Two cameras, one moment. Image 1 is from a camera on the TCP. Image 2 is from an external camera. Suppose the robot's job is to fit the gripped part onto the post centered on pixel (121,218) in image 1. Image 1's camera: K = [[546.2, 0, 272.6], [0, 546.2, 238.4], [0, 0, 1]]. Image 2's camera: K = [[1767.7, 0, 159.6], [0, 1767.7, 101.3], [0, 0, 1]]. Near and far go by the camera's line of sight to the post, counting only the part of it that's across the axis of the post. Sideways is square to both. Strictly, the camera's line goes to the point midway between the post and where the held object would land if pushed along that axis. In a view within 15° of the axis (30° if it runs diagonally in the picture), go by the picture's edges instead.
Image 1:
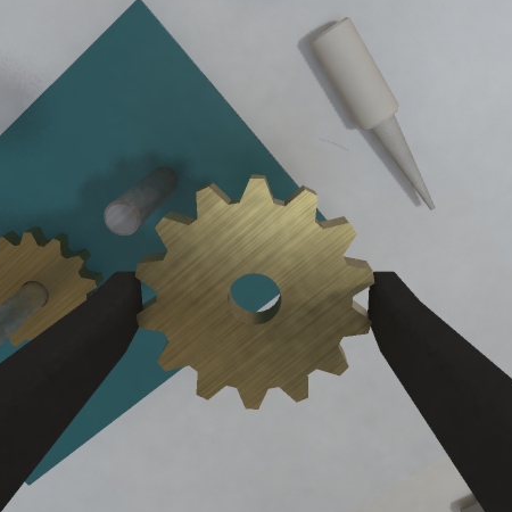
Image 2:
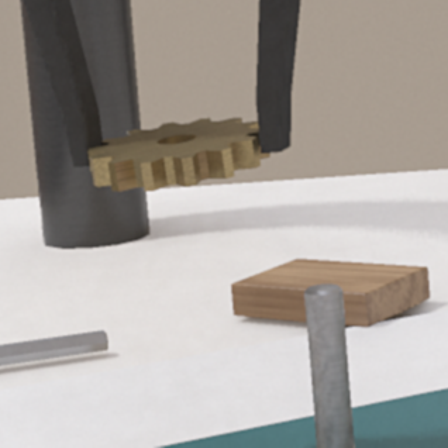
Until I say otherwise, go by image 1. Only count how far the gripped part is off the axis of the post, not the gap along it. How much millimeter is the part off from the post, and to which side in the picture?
39.9 mm to the right
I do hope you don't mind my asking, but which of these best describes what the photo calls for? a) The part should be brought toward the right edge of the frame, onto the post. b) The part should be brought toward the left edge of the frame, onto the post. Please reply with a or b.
b
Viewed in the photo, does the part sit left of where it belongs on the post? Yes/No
No
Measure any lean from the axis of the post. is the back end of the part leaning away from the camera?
no
